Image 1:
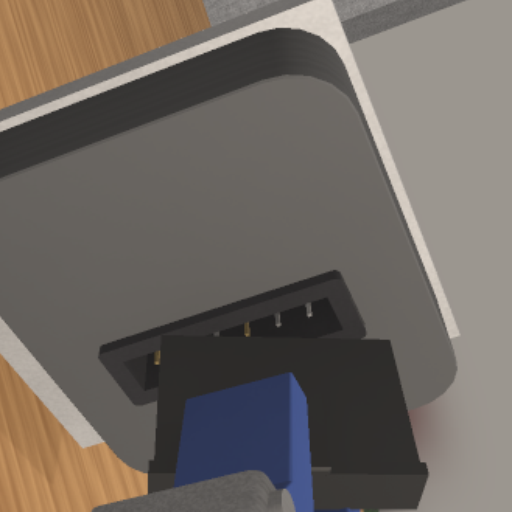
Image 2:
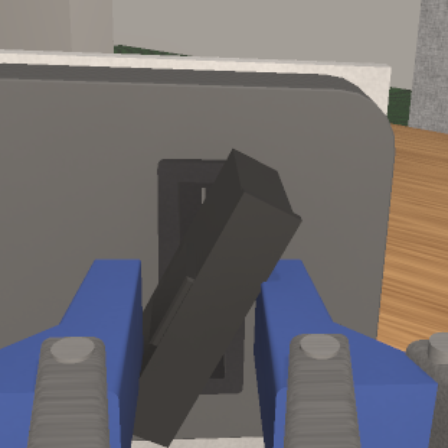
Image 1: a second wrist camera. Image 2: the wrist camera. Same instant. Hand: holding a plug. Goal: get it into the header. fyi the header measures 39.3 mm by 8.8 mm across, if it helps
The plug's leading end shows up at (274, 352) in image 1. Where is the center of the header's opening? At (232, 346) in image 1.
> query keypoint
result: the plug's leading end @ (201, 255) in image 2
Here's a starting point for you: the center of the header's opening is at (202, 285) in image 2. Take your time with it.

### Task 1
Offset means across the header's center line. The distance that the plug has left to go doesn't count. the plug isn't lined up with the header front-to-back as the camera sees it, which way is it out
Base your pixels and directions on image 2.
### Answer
forward, toward the camera
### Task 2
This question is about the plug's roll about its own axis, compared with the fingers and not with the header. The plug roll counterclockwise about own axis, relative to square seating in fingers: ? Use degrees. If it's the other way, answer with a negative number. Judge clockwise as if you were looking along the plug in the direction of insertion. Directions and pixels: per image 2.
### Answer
-27
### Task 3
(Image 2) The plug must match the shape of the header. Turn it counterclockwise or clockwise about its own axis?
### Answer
counterclockwise
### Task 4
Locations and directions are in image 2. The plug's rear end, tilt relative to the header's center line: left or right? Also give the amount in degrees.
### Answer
right, 1 degree
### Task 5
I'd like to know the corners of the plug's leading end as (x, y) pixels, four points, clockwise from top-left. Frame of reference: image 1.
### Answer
(161, 333), (389, 338), (381, 371), (160, 367)
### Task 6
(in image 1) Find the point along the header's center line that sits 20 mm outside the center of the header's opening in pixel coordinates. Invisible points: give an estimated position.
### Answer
(234, 442)
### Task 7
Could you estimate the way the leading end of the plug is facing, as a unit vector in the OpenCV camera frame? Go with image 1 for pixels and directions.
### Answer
[-0.04, -0.56, 0.83]
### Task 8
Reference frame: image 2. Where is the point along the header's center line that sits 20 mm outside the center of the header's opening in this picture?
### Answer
(202, 339)
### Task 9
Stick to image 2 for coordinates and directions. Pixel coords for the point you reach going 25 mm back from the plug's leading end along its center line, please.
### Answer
(203, 324)
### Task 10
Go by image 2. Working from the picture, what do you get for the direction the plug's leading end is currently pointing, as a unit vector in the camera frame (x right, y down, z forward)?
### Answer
[-0.14, -0.35, 0.93]
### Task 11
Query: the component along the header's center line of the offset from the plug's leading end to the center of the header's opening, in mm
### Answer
4.8 mm
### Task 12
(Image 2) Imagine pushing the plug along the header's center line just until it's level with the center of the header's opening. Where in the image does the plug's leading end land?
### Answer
(201, 245)
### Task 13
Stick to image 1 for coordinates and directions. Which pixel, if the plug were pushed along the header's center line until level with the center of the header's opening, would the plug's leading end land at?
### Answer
(272, 331)
